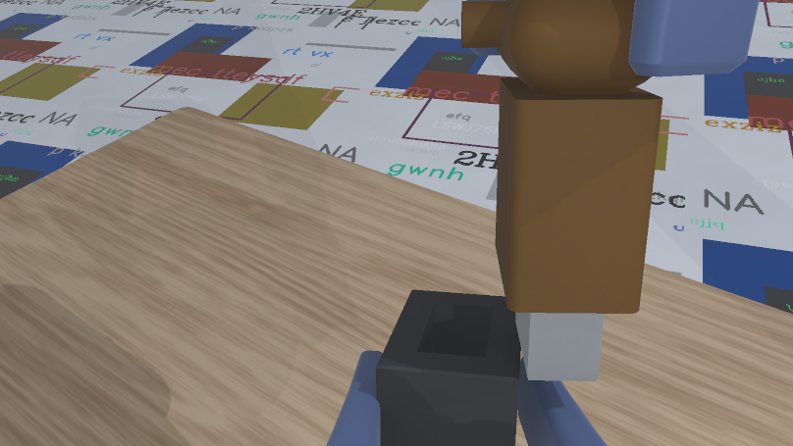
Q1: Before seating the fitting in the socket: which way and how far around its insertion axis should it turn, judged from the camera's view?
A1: clockwise 8°

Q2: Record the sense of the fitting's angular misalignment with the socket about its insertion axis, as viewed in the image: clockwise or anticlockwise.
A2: anticlockwise

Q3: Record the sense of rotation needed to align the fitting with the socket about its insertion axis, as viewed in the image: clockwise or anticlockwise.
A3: clockwise

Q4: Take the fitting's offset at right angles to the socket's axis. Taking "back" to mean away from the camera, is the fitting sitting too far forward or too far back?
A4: too far forward

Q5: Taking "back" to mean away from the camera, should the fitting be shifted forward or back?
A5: back

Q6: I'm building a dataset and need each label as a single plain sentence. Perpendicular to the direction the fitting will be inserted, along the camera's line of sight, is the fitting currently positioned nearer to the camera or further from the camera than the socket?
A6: It is positioned nearer to the camera.

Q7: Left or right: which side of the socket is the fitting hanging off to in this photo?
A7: right

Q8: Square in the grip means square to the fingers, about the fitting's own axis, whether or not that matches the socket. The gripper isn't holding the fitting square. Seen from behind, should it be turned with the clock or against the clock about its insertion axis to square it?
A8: It should be turned against the clock.

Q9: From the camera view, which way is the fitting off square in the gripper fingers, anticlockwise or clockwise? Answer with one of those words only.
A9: clockwise
